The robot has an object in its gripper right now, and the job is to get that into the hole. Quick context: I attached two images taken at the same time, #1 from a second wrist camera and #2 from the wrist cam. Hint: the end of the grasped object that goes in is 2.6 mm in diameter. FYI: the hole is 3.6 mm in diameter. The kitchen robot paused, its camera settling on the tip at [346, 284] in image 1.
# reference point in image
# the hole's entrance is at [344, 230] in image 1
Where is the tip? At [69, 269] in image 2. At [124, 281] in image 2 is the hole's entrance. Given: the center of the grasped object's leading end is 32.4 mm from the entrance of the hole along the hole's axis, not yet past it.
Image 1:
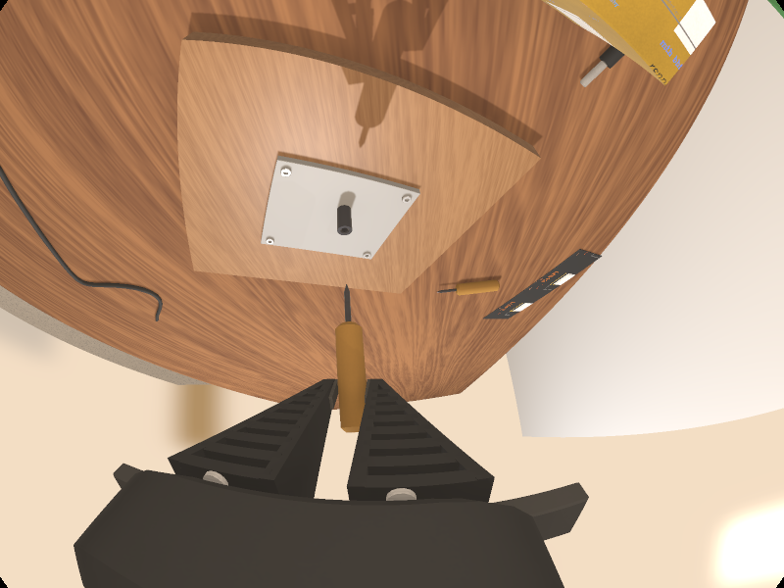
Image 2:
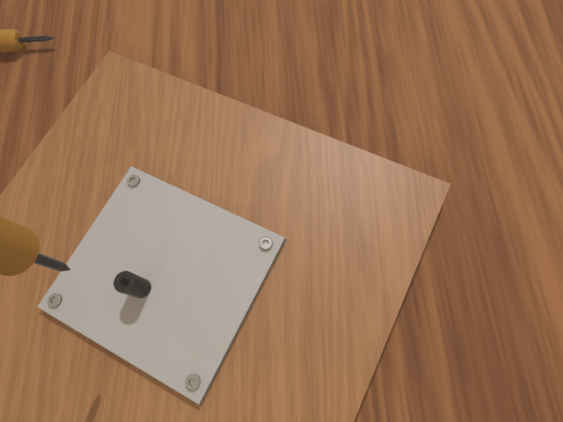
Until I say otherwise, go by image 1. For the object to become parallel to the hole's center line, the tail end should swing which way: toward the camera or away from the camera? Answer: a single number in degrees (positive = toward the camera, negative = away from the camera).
-0.4
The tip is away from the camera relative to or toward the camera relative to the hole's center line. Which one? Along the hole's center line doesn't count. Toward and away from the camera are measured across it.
toward
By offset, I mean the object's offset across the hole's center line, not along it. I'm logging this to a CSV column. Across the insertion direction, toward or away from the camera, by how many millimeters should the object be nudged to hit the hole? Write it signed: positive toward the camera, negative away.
-2.3
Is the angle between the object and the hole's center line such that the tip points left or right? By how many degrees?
right, 0.8°
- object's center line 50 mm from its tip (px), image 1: [353, 397]
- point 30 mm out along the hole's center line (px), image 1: [347, 282]
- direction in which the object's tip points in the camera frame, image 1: [-0.11, -0.89, 0.44]
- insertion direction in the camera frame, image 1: [-0.12, -0.89, 0.43]
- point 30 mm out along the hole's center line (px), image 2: [75, 263]
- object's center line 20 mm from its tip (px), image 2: [19, 252]
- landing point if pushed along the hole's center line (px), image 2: [123, 288]
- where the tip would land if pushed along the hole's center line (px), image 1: [344, 228]
